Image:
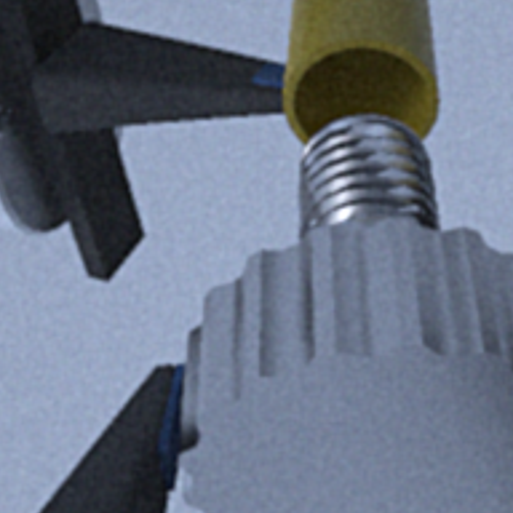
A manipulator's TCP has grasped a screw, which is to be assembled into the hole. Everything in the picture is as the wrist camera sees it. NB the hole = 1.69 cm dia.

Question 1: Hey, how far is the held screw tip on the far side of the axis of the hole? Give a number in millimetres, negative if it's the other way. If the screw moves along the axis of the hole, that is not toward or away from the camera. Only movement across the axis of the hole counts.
+3

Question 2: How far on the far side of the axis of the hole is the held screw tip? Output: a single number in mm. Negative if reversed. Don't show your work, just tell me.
+3

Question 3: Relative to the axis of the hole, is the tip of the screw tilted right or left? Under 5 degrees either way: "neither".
neither
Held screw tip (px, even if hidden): [364, 165]
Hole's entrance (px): [361, 104]
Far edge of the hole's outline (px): [362, 158]
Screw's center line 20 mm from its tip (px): [374, 287]
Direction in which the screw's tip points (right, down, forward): [-0.04, -0.77, 0.63]
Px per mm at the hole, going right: 8.1
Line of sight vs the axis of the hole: 36 degrees

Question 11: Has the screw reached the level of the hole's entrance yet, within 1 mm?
No
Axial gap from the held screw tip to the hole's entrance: 8 mm
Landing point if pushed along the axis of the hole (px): [363, 123]
